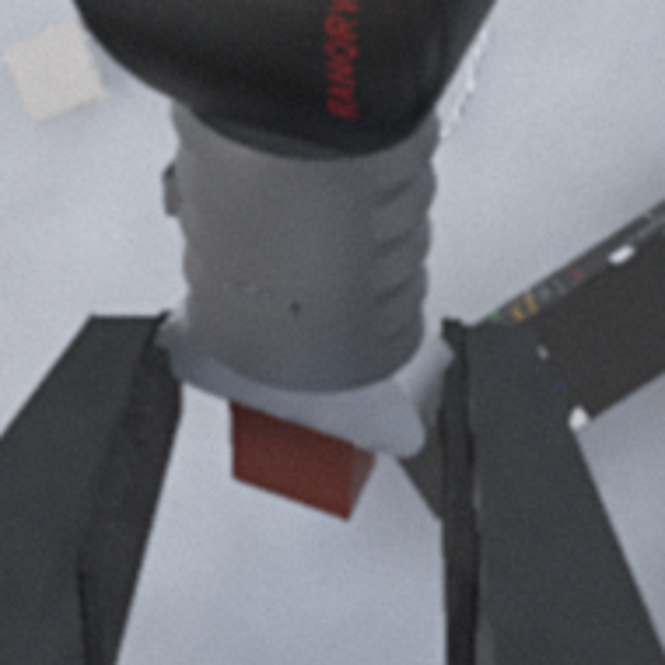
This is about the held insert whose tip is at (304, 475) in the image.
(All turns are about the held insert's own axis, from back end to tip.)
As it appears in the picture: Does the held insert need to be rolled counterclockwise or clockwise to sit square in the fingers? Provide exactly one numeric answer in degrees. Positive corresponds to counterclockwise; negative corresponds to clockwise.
20
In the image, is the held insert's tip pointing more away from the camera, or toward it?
Away
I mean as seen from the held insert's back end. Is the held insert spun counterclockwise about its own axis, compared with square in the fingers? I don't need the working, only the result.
No
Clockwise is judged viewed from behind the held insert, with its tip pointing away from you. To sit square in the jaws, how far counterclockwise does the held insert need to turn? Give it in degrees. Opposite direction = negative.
20
